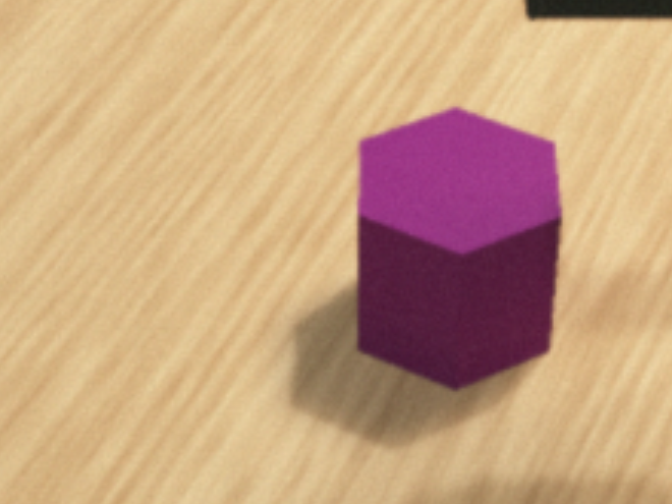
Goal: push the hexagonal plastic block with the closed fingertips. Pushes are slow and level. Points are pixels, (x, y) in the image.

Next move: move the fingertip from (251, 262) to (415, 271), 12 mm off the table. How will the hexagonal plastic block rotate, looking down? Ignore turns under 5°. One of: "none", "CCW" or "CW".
none
